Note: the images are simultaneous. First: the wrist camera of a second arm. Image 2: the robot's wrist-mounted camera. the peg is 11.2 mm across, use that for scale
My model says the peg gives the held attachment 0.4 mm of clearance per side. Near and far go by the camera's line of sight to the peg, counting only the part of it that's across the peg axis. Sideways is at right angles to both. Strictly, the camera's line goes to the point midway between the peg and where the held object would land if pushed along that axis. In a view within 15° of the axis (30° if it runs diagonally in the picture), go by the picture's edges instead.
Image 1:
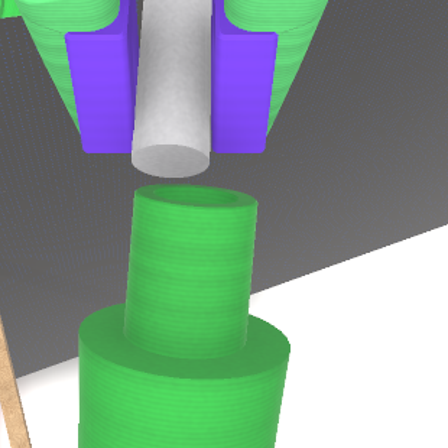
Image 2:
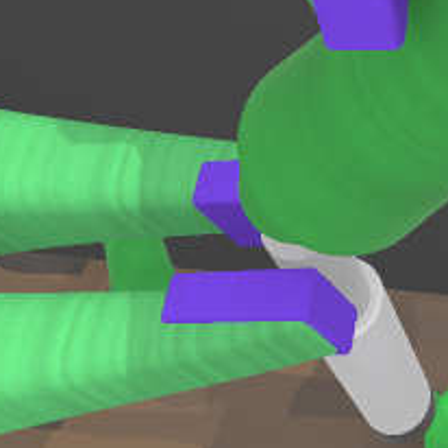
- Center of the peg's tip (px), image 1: [170, 161]
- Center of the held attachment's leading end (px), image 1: [196, 194]
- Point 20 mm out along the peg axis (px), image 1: [163, 302]
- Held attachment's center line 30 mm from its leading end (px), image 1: [178, 406]
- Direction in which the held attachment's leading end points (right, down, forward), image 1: [0.08, -1.00, -0.04]
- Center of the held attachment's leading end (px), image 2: [294, 187]
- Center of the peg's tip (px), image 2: [297, 224]
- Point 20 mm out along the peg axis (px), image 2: [265, 169]
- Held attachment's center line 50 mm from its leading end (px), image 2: [438, 73]
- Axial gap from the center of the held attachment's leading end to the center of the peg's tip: 5.0 mm
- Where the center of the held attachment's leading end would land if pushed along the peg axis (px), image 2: [301, 201]
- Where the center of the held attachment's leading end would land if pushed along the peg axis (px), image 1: [197, 162]
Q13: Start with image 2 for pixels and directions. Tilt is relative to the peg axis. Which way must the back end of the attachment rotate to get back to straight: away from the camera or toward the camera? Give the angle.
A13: Away from the camera, 24°
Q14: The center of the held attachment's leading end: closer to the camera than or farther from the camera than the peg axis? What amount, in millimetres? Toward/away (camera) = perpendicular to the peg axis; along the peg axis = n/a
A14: Farther, 3.1 mm
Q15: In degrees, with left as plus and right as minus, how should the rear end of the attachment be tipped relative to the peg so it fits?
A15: +24°
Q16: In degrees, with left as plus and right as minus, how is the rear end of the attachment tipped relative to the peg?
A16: -24°
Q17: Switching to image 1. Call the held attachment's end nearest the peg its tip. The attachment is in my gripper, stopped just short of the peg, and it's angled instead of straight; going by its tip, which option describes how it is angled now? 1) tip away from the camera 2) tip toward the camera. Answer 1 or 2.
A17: 2
